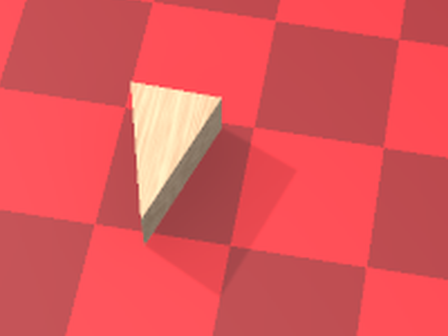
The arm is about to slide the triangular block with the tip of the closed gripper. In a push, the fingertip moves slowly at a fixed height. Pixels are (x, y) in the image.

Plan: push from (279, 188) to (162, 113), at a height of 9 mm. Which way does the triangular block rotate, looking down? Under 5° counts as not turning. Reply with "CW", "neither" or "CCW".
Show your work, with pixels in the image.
In the image, it goes mostly left.
The center of mass is at (166, 146).
The push's line passes above the center of mass.
Pushing left, above the center of mass, turns it counterclockwise.
Answer: CCW
